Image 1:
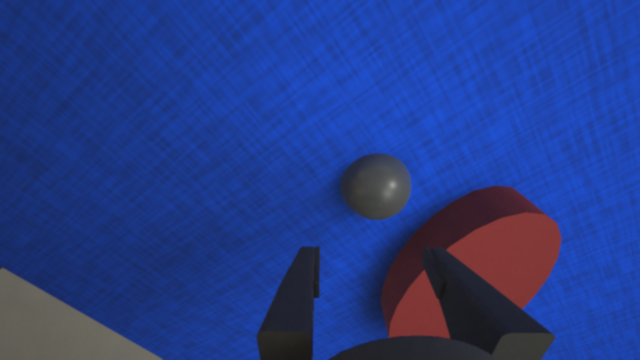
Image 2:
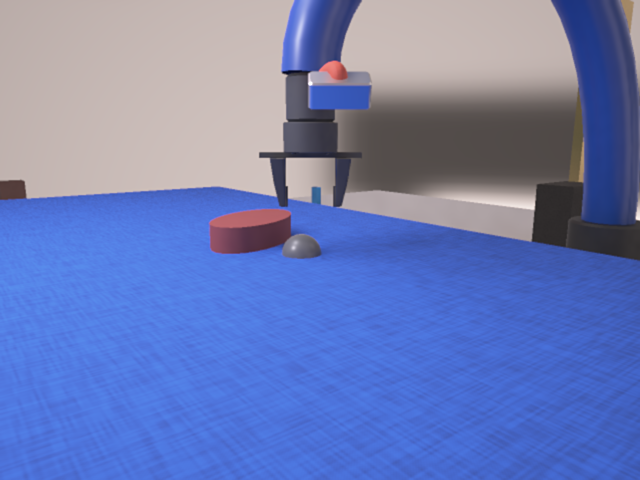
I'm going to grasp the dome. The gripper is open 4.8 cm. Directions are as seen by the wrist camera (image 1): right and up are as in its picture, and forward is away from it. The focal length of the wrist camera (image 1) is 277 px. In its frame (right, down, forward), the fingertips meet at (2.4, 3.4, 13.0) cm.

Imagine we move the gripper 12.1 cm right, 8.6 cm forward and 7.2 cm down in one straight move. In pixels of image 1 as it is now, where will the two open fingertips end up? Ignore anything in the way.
(475, 316) and (537, 316)

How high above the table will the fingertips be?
0.8 cm

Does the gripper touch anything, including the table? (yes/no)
yes
